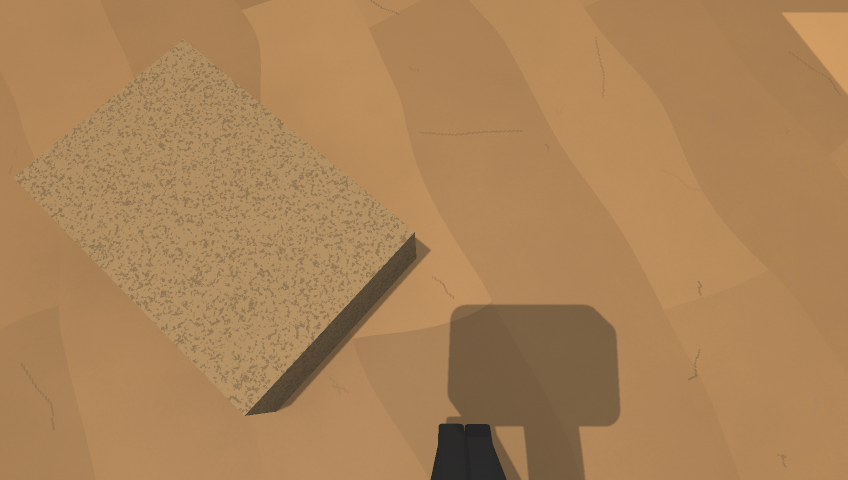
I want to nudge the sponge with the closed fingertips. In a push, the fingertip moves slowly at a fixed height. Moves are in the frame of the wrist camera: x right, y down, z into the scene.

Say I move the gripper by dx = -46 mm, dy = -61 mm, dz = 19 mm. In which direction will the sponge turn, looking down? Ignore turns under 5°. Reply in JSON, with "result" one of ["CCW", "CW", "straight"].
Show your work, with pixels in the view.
The push goes from (463, 434) to (308, 209).
In the view, it goes mostly up.
The center of mass is at (228, 220).
The push's line passes right of the center of mass.
Pushing up, right of the center of mass, turns it counterclockwise.
Answer: {"result": "CCW"}
